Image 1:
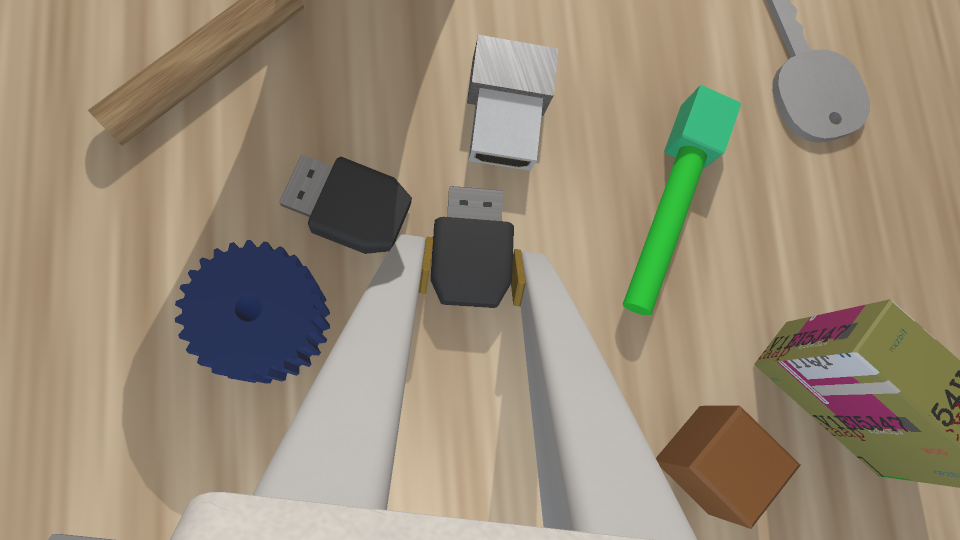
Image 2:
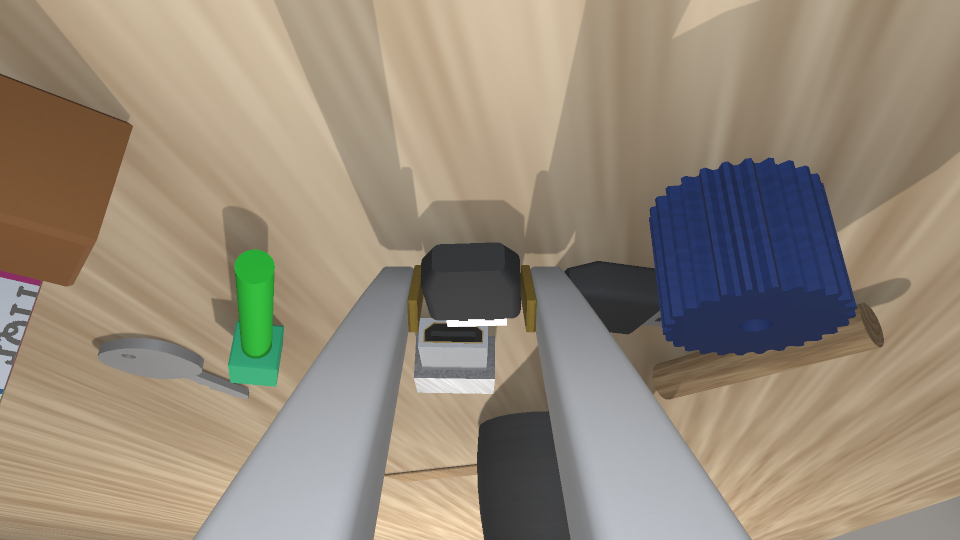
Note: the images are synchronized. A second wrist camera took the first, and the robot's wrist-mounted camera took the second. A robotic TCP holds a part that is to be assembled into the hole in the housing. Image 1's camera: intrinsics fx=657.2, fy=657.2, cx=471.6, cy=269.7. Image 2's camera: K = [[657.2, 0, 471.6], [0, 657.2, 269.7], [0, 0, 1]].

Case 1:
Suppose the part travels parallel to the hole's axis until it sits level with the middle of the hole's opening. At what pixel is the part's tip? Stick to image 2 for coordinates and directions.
(477, 332)

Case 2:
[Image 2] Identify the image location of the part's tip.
(477, 317)

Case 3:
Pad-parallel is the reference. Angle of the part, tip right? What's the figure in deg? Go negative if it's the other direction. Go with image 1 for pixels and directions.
-4

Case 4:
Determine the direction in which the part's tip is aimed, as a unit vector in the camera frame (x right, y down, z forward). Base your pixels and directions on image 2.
[0.07, 0.46, 0.89]

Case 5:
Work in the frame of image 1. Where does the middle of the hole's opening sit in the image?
(501, 160)

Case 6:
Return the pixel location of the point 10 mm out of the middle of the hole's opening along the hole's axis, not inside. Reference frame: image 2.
(452, 317)

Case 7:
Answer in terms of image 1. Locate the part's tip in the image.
(475, 190)

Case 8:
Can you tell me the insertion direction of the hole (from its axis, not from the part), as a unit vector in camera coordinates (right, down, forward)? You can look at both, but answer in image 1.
[0.12, -0.97, 0.22]

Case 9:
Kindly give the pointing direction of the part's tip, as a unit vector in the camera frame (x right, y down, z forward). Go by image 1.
[0.05, -0.98, 0.21]

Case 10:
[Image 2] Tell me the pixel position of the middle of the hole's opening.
(453, 332)

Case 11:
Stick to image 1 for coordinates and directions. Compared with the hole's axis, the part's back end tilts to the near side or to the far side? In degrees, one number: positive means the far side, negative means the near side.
1

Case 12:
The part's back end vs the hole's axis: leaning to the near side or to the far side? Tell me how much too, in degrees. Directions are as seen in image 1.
far side, 1 degree

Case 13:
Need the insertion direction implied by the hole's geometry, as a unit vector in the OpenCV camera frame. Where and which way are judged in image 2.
[0.00, 0.45, 0.89]

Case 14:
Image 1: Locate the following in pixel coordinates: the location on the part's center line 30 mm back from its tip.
(469, 303)

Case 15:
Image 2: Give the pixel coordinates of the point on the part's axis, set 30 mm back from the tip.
(468, 257)

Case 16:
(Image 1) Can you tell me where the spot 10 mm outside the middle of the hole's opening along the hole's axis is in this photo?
(497, 196)

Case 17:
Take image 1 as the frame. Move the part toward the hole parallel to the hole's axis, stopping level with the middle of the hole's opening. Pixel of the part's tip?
(479, 157)

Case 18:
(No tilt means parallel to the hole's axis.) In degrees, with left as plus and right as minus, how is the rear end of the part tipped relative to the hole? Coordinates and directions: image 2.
+4°

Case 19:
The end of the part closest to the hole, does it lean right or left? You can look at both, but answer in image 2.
It leans right.

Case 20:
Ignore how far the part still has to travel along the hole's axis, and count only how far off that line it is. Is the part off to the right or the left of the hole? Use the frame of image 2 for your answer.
It's off to the right.
